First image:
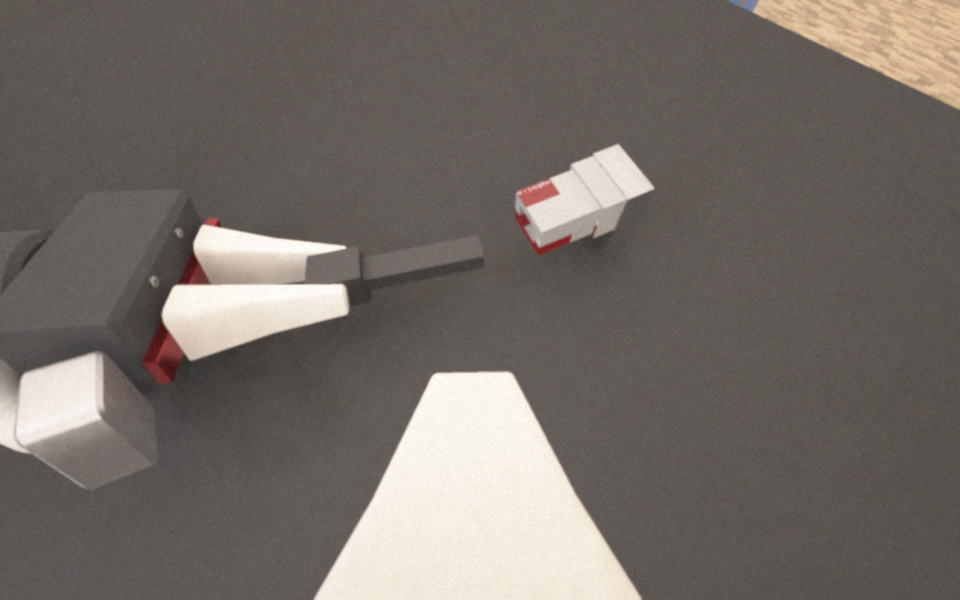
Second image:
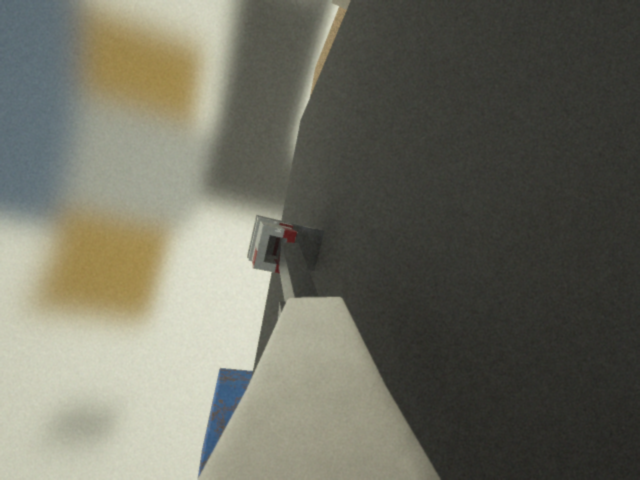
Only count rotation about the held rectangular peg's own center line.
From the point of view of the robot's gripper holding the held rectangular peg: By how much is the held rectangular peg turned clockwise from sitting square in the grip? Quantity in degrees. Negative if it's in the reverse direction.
8
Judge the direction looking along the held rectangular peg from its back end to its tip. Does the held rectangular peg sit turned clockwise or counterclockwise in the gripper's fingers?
Clockwise
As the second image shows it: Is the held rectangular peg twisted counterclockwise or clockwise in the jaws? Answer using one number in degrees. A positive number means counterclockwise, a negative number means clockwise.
-8
